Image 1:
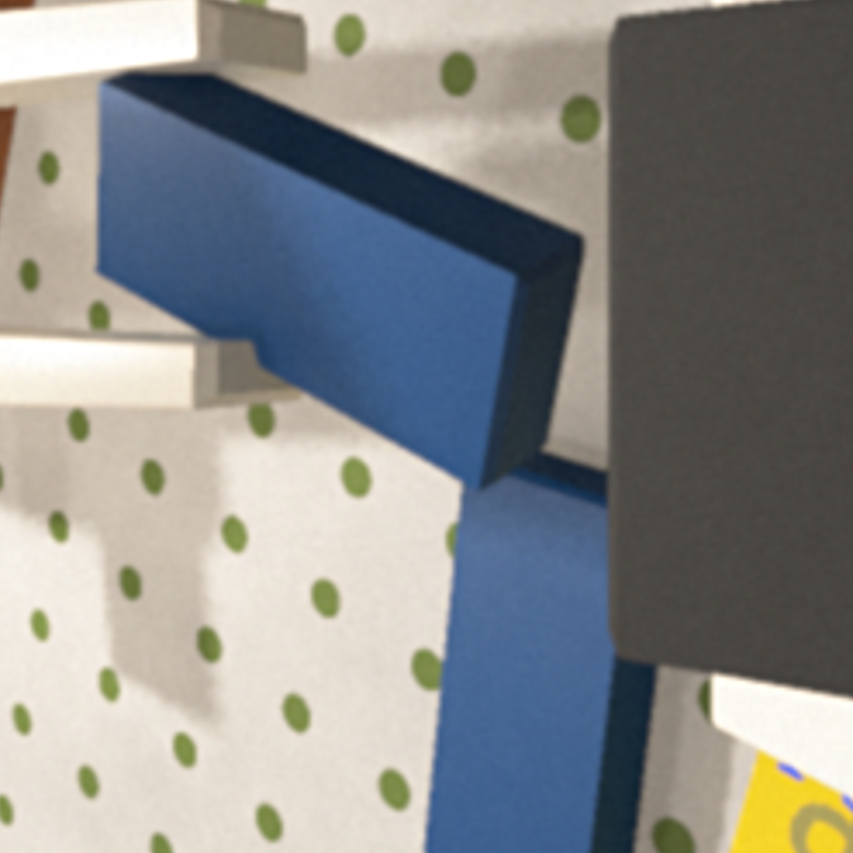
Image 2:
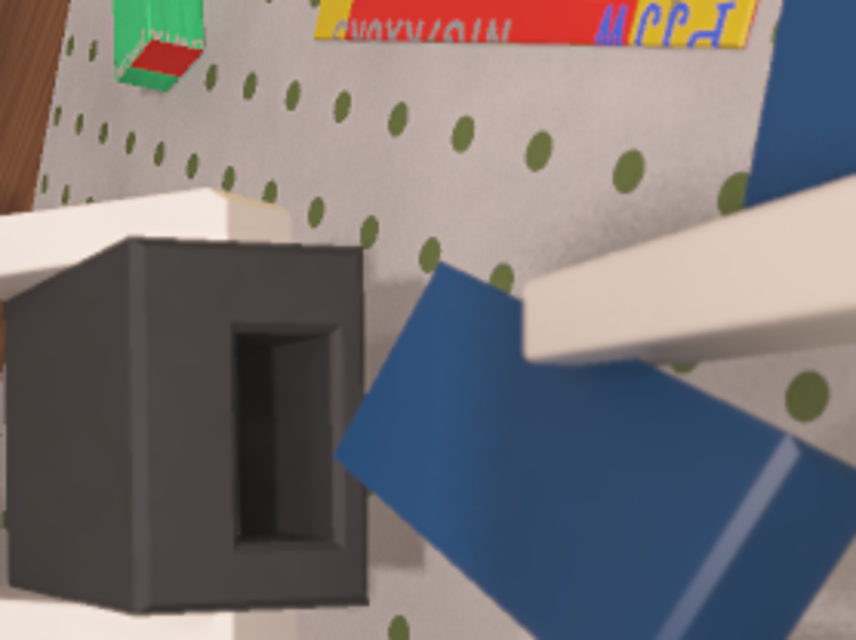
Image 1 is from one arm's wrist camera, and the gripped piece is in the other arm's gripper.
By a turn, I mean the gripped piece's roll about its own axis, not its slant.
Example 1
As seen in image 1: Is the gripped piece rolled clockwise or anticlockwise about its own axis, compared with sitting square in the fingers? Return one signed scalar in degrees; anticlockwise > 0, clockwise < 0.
+22
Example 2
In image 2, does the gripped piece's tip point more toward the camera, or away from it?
Away
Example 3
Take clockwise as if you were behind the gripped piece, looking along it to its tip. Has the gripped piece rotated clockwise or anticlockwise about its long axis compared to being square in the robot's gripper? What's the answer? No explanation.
Clockwise
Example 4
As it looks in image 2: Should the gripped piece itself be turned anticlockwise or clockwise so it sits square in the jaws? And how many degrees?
22° anticlockwise
